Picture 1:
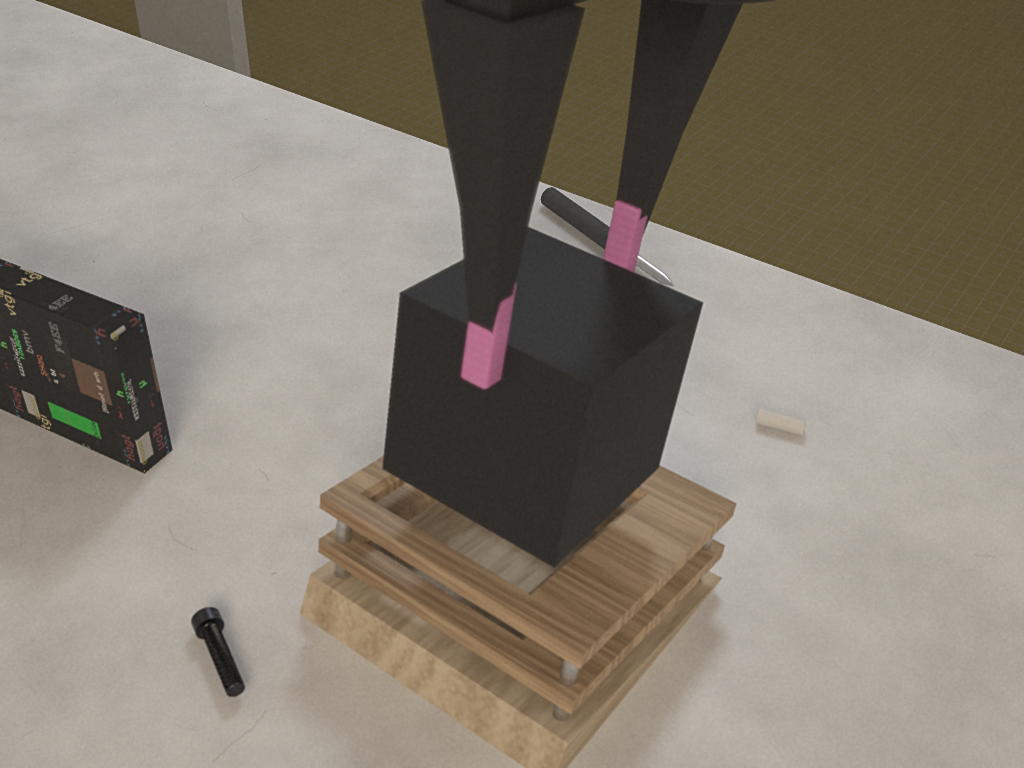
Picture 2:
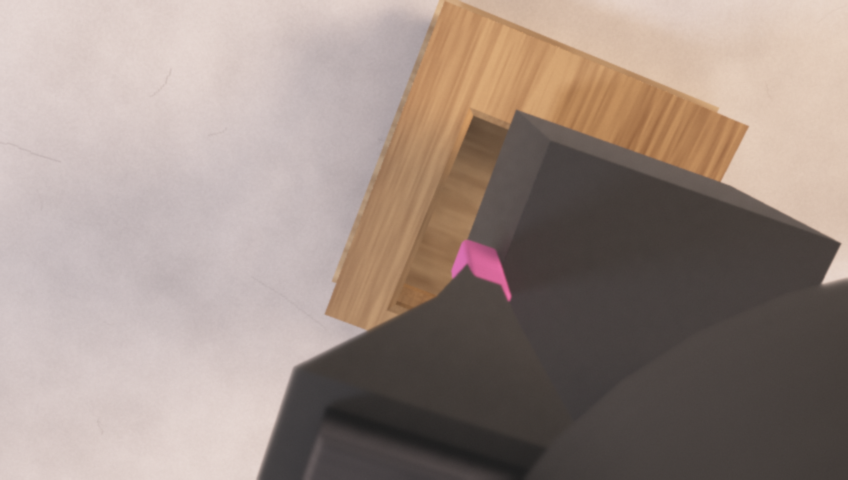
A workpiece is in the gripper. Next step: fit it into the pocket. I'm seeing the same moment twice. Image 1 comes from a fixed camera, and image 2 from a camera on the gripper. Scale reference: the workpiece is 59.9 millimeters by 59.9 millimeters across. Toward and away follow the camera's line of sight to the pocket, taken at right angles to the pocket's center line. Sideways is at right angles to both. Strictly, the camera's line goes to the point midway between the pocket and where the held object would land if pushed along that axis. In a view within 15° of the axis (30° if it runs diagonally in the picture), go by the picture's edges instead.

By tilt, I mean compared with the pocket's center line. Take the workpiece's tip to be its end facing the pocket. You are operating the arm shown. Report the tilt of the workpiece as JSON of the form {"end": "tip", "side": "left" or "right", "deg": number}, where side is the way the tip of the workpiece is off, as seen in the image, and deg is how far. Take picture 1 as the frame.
{"end": "tip", "side": "left", "deg": 1.7}

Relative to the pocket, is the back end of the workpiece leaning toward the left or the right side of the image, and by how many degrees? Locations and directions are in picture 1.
Toward the right side, 1.7 degrees

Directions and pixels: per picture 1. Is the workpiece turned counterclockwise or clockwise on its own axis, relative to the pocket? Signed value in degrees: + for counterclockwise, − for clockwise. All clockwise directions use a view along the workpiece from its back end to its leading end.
2.3

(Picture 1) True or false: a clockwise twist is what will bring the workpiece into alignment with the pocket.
True

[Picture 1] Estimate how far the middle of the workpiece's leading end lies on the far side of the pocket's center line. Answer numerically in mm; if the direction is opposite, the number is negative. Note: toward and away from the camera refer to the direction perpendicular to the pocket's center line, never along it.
-12

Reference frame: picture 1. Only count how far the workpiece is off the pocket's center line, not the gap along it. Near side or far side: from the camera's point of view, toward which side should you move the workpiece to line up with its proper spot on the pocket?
Far side
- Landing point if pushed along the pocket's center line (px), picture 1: (516, 519)
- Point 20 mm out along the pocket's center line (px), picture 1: (514, 442)

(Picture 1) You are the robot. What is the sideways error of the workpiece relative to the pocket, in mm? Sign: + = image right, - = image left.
+4 mm
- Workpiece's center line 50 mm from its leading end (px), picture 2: (625, 317)
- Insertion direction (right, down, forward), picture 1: [-0.11, 0.84, 0.53]
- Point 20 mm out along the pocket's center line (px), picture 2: (537, 275)
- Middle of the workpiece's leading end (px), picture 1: (524, 468)
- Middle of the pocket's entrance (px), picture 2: (530, 252)
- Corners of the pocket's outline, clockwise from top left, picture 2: (473, 116), (672, 195), (582, 377), (395, 306)
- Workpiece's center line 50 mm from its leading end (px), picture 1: (551, 325)
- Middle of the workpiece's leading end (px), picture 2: (580, 253)

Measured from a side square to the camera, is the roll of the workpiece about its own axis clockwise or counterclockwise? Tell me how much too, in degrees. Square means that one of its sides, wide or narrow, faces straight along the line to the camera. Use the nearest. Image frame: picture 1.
Clockwise, 27.5 degrees
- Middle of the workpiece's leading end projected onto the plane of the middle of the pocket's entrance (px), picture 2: (569, 232)
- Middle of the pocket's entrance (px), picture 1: (507, 493)

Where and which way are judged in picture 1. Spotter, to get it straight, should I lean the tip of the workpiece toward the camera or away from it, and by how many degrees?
Toward the camera, 1.6°

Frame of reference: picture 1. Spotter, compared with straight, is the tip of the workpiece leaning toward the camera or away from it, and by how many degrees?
Away from the camera, 1.6°
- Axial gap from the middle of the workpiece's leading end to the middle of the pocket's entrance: 19 mm

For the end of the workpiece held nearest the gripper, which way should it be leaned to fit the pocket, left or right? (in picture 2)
left
